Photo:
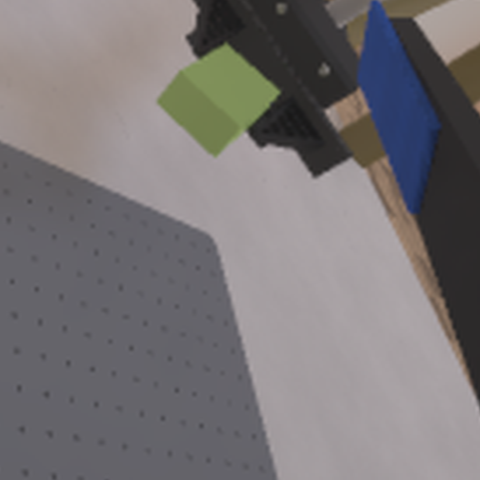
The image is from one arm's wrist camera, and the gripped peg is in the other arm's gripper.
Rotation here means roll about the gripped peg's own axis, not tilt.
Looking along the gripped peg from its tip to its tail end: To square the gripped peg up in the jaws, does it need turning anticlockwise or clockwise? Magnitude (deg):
15° clockwise

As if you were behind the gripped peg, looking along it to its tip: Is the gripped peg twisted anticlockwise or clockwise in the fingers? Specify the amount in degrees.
15° clockwise

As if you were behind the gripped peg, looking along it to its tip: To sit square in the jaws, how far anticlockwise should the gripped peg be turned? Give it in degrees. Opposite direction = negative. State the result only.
15
